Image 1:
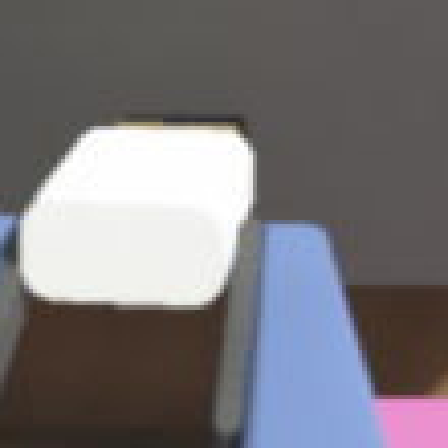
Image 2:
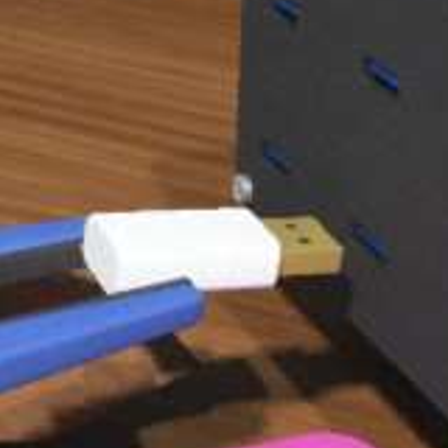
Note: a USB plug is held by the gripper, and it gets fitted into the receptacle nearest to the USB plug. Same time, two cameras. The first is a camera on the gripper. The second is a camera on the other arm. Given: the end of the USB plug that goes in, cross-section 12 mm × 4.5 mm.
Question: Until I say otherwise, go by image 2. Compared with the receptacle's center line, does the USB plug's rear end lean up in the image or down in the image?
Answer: up

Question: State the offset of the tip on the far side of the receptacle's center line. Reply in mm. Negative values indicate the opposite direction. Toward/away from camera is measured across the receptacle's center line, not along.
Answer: -1.0

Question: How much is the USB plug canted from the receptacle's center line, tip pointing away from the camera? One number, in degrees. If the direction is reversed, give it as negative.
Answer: 3

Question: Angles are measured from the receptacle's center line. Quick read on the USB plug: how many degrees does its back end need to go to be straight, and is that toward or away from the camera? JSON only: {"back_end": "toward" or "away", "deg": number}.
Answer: {"back_end": "away", "deg": 3}

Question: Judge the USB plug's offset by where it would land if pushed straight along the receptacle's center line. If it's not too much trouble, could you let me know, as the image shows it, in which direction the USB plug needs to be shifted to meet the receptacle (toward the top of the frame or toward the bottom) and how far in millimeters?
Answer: Toward the bottom of the frame, 1.5 mm

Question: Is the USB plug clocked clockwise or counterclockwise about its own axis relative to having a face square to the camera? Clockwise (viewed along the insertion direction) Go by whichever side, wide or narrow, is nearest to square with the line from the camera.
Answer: clockwise
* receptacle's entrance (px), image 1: (184, 139)
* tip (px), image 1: (177, 147)
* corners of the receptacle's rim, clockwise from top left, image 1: (123, 116), (245, 116), (246, 163), (125, 162)
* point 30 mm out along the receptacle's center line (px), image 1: (153, 249)
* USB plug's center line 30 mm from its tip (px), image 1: (137, 224)
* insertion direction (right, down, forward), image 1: [0.05, -0.22, 0.97]
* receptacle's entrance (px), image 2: (367, 246)
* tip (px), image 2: (326, 244)
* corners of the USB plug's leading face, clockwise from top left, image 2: (313, 216), (344, 248), (339, 273), (308, 240)
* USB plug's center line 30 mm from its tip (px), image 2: (154, 252)
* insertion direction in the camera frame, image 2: [0.87, -0.13, 0.47]
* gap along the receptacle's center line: 7.9 mm
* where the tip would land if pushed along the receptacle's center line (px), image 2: (368, 237)
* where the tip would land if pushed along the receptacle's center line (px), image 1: (185, 122)

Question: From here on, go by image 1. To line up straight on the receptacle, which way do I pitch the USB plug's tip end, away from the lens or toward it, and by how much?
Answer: Toward the lens, 6°

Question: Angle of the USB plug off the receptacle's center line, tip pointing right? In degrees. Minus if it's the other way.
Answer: 3

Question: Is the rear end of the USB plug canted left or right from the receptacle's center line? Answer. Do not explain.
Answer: left
